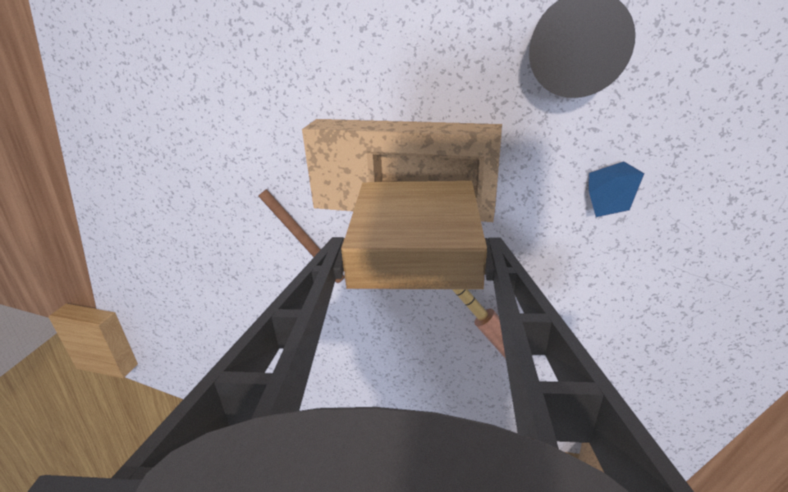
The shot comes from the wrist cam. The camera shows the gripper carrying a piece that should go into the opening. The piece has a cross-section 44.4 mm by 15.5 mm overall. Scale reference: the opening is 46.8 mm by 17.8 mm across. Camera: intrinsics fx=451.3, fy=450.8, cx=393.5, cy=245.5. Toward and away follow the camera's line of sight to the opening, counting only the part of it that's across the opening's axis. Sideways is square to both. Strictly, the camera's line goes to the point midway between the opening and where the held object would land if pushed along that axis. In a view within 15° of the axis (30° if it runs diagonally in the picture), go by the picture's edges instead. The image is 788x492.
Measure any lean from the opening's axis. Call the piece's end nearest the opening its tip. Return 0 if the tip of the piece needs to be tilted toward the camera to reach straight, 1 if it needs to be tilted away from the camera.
0

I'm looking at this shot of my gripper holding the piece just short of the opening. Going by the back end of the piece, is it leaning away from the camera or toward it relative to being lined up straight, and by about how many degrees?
Toward the camera, 5.1°

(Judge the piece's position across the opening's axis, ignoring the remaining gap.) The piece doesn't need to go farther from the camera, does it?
No, it doesn't.

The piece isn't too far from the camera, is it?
Yes, it is.

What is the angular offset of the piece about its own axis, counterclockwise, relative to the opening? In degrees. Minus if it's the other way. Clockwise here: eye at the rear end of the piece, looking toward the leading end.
0.0

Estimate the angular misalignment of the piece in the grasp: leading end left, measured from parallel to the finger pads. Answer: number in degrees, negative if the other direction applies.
0.9

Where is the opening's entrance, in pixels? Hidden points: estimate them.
[423, 177]

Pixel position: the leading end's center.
[416, 198]

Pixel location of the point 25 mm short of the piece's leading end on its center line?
[415, 226]

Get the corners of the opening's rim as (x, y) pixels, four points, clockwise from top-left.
[371, 155], [479, 161], [476, 200], [373, 193]

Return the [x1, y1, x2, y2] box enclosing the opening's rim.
[371, 155, 479, 200]

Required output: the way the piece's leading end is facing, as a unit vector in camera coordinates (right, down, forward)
[0.06, -0.51, 0.86]

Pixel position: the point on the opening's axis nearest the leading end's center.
[417, 190]

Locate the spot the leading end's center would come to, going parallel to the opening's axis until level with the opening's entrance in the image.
[423, 185]
